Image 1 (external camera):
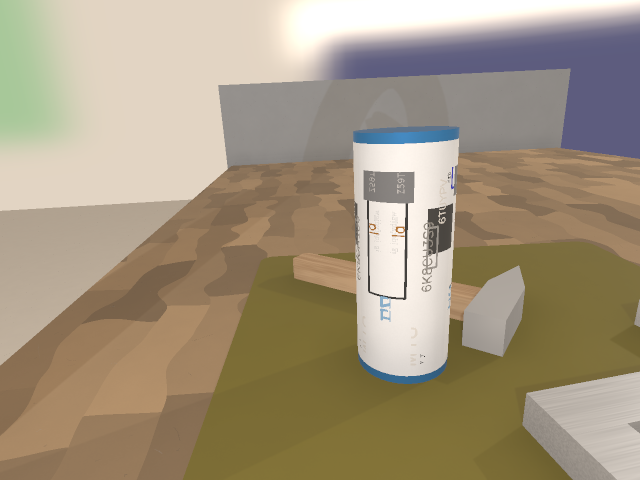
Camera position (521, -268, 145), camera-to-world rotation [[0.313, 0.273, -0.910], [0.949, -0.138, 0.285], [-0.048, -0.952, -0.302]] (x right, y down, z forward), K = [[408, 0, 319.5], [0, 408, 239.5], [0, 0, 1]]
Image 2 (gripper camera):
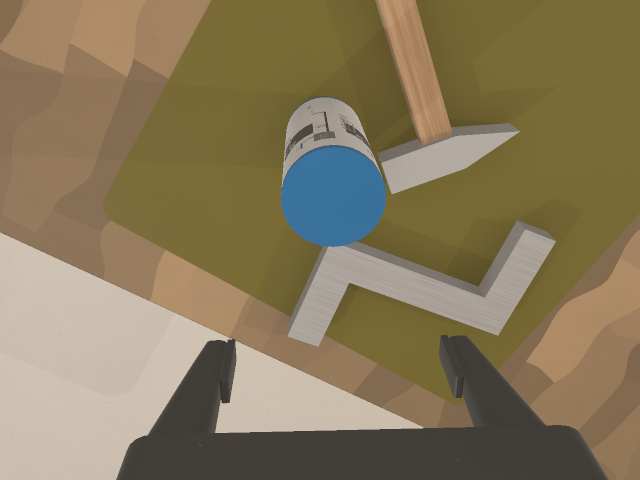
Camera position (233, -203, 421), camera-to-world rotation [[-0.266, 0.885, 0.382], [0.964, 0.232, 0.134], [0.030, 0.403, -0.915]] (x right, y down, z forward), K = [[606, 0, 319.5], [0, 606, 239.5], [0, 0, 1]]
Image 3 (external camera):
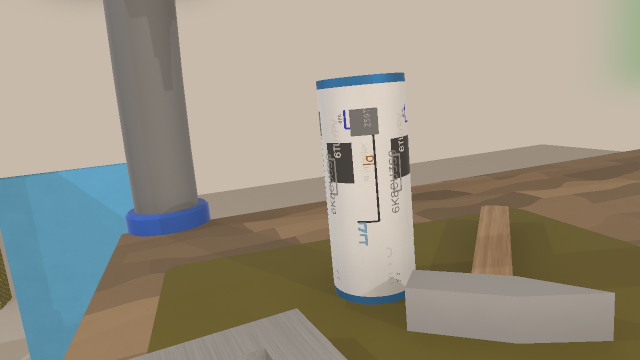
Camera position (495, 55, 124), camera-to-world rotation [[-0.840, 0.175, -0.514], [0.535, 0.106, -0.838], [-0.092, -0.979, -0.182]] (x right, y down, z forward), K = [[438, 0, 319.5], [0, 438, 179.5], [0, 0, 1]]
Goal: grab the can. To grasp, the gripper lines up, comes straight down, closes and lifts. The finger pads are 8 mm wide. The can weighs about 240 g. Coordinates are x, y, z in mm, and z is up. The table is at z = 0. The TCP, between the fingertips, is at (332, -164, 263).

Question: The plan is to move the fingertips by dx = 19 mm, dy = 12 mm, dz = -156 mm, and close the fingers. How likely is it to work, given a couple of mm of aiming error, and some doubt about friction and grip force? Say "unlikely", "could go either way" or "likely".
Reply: unlikely

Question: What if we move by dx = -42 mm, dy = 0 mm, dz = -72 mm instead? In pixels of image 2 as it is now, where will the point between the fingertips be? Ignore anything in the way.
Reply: (357, 154)

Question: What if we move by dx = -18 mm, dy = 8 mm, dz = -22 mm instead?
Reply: (372, 270)
